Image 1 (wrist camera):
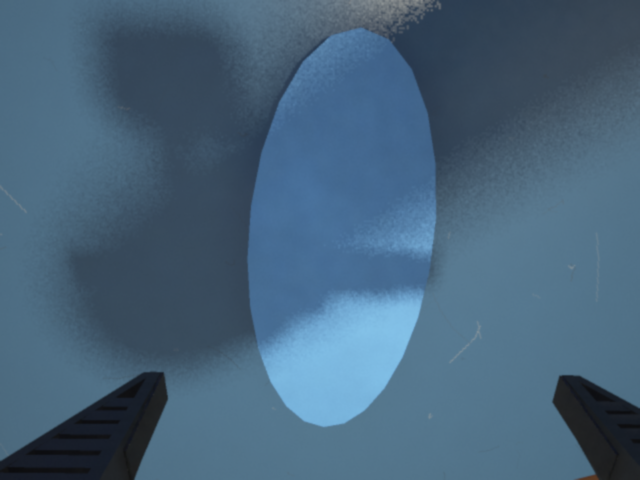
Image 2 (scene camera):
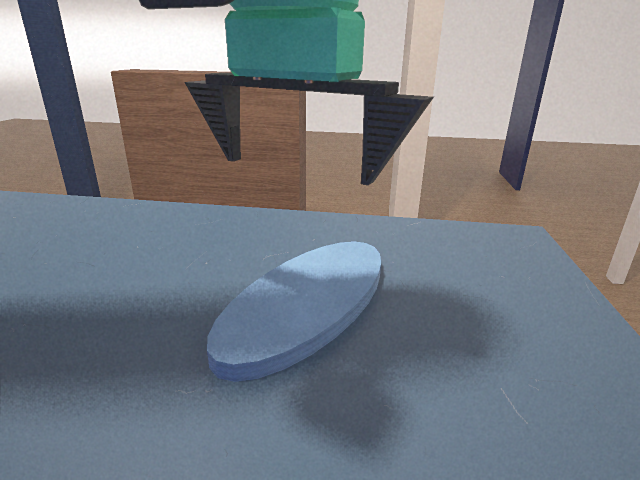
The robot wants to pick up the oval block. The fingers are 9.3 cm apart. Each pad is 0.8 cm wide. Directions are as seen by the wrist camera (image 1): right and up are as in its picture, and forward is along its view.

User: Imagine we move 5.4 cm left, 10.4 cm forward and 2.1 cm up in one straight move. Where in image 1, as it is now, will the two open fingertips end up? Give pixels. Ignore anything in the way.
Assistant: (125, 269) and (324, 270)

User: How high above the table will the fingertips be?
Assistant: 0.3 cm

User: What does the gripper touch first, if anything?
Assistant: The oval block

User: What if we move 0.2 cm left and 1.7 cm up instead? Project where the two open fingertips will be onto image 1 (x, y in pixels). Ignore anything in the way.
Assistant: (157, 316) and (547, 319)

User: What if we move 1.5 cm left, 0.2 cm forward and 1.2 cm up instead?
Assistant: (106, 333) and (487, 336)
